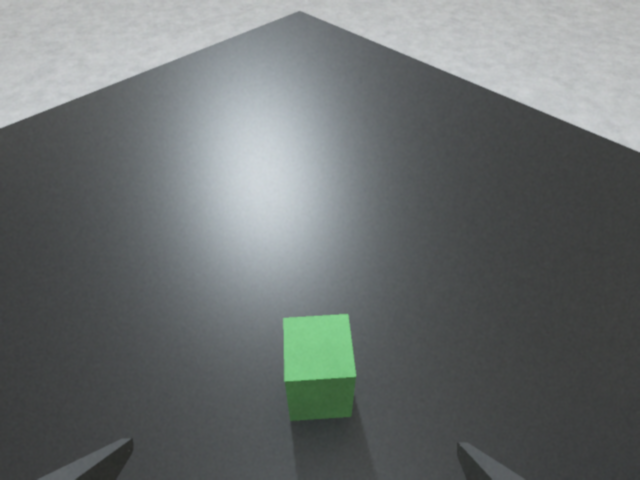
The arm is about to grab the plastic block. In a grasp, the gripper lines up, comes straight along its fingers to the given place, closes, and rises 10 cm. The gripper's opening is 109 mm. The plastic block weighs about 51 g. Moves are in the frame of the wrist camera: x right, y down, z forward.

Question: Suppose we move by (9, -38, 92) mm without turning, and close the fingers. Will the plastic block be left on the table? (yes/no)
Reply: yes

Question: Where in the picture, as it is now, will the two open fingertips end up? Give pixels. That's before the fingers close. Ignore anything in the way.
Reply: (219, 296) and (423, 298)

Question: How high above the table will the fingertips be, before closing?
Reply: 48 mm

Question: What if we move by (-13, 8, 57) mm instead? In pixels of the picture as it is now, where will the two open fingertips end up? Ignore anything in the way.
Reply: (154, 407) and (390, 410)

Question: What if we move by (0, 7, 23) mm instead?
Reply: (157, 436) and (439, 439)
